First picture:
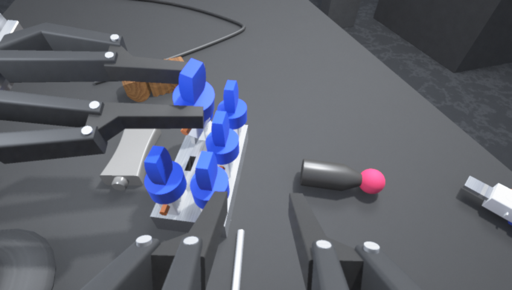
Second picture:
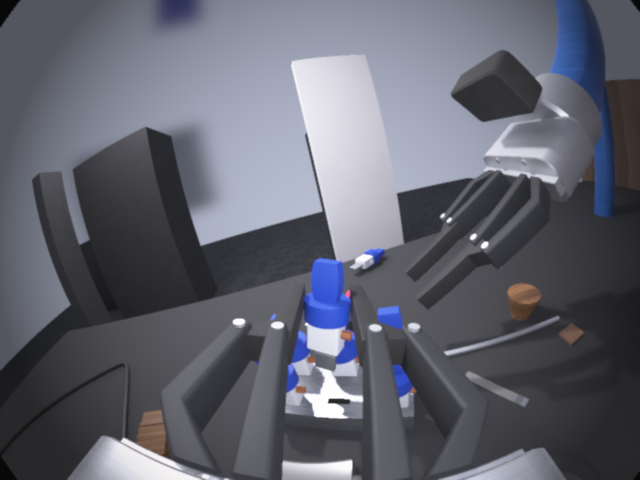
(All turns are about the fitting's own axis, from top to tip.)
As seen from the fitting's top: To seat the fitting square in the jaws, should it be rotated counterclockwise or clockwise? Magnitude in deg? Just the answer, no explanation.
counterclockwise, 24 degrees
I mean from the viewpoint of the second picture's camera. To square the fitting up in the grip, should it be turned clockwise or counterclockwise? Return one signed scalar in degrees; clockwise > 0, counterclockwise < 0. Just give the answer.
-24
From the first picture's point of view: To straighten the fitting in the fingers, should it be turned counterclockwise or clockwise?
counterclockwise
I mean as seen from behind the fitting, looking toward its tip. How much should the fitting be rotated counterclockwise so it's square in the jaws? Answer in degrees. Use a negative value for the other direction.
24
